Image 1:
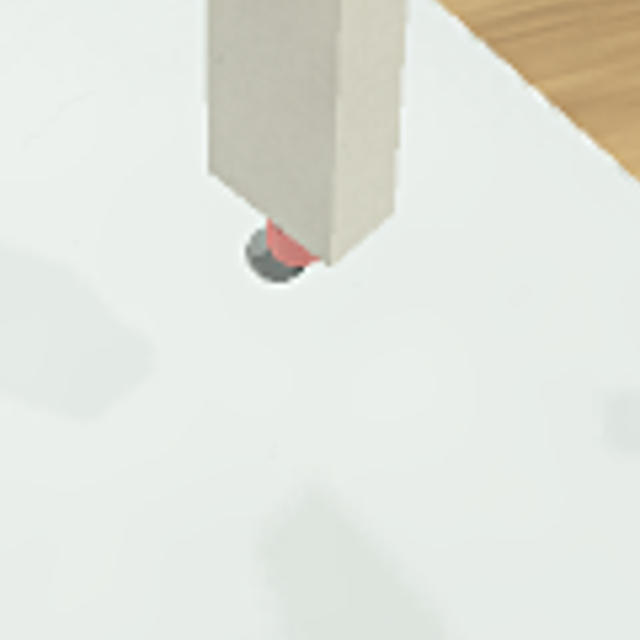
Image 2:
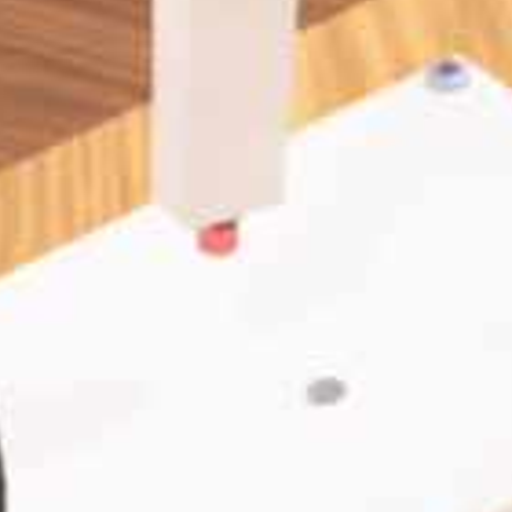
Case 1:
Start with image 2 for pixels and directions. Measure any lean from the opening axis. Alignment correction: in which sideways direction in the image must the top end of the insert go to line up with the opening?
Left
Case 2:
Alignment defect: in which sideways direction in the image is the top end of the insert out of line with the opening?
Right
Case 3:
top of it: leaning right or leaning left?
right
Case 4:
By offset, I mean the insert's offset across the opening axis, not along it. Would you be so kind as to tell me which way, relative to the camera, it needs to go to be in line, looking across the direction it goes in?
Toward the camera
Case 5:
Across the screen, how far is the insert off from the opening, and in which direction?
7.4 mm to the left
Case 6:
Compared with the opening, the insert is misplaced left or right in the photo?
Left
